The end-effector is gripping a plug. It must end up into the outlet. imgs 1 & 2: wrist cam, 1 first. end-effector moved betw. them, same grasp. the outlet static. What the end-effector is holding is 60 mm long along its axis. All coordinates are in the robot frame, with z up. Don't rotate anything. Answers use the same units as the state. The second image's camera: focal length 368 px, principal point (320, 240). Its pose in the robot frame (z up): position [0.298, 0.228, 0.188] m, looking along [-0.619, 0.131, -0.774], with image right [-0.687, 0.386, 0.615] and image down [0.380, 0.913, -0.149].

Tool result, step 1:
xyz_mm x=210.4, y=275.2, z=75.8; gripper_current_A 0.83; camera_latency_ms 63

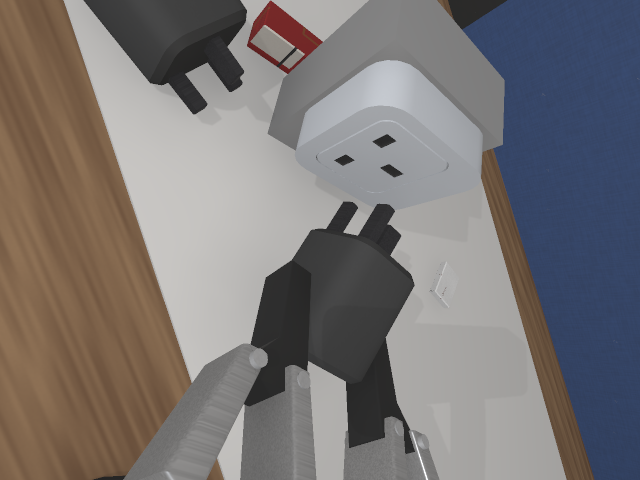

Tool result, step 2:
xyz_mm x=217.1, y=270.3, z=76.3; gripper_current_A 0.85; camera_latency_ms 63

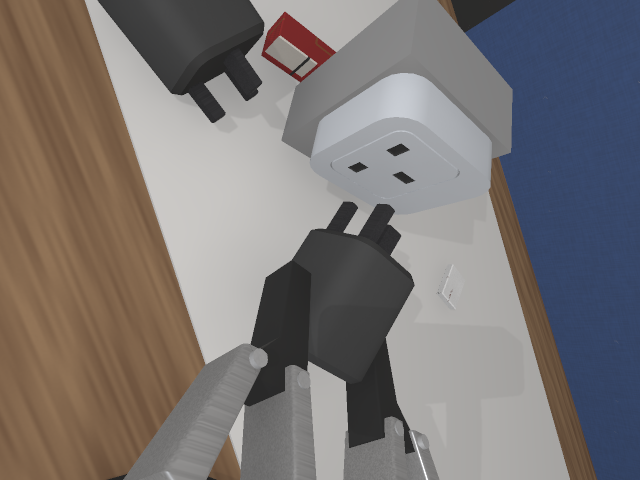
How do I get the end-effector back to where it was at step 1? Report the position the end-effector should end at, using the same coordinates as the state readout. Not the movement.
x=210.4, y=275.2, z=75.8

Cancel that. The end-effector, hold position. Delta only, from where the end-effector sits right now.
x=0.0, y=0.0, z=0.0
